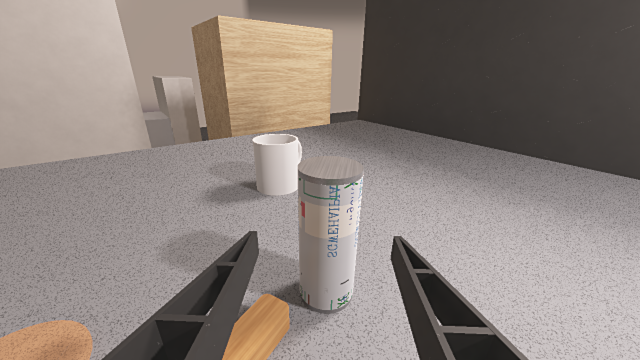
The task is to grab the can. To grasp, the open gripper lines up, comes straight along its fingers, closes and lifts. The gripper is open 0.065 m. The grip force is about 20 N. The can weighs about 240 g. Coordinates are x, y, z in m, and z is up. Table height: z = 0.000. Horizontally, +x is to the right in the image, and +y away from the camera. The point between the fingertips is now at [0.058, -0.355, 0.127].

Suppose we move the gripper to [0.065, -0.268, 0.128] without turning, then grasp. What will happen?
It's held firmly, and lifts cleanly.

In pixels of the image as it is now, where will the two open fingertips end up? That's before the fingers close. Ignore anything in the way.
[291, 174] and [373, 176]

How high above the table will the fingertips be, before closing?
0.128 m

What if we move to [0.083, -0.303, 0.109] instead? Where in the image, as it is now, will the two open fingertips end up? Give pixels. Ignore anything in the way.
[311, 218] and [405, 221]

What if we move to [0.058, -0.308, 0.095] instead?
[275, 238] and [368, 241]

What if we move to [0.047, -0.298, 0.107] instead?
[262, 216] and [352, 219]

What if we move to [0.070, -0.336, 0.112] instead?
[288, 243] and [401, 247]
